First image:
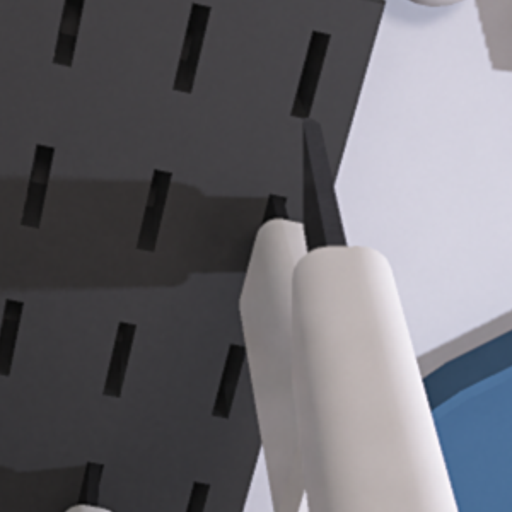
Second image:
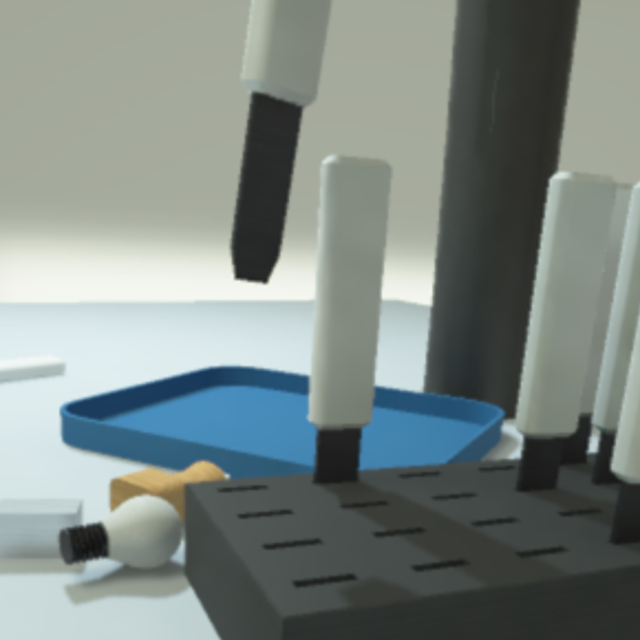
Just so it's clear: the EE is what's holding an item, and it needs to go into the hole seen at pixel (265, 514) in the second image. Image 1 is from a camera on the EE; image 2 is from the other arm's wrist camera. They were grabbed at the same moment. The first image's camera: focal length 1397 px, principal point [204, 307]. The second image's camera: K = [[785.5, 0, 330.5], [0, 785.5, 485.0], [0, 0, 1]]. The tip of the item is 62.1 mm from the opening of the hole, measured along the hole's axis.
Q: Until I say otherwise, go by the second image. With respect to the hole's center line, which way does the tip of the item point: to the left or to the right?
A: left

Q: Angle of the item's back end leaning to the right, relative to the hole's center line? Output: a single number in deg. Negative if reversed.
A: 6.9

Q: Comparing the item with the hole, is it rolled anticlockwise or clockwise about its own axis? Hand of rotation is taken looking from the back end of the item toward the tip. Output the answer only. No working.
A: anticlockwise

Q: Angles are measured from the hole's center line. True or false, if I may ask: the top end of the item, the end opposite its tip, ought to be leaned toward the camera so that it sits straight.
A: True

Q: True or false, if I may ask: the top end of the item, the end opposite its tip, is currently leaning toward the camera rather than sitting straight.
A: False

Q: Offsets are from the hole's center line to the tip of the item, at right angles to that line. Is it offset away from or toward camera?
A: Away

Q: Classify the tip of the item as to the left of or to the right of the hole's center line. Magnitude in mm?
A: 6 mm left

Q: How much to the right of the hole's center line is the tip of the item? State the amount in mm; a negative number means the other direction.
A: -6
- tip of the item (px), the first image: [306, 152]
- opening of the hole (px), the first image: [191, 48]
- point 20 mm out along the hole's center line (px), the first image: [195, 74]
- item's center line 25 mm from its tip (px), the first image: [322, 233]
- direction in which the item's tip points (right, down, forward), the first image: [-0.01, -0.49, 0.87]
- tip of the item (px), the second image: [251, 282]
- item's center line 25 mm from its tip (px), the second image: [265, 185]
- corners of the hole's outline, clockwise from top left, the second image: [236, 514], [290, 509], [294, 513], [240, 518]
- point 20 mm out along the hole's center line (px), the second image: [268, 445]
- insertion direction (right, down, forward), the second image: [-0.06, 0.94, 0.33]
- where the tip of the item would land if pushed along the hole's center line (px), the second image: [245, 498]
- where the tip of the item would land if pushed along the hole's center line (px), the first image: [269, 56]

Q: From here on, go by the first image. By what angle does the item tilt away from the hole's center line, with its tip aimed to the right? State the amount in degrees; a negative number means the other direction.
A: 1.6
